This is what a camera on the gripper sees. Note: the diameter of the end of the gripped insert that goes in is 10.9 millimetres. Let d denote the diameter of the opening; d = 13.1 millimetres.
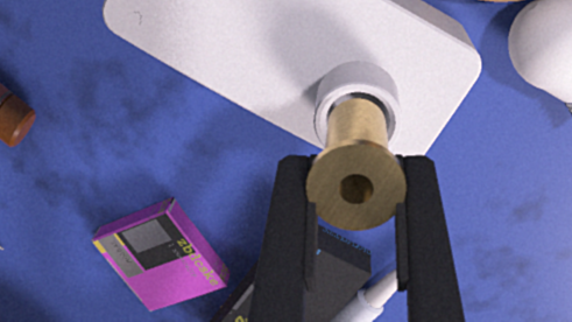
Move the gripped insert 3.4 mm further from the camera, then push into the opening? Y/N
No. Tilt the gripped insert's tail end 5° further from the camera, pivoting on its tip. Then make that move, and push it straight in.

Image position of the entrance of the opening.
(357, 123)

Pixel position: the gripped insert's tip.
(356, 125)

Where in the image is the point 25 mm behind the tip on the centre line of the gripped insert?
(356, 186)

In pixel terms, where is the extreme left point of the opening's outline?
(325, 123)

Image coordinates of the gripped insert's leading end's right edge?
(385, 125)

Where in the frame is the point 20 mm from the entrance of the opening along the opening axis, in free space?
(357, 174)

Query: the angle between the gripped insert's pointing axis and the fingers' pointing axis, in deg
35°

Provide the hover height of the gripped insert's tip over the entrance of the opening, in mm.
7.9 mm

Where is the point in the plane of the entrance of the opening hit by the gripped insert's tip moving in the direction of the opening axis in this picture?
(356, 108)
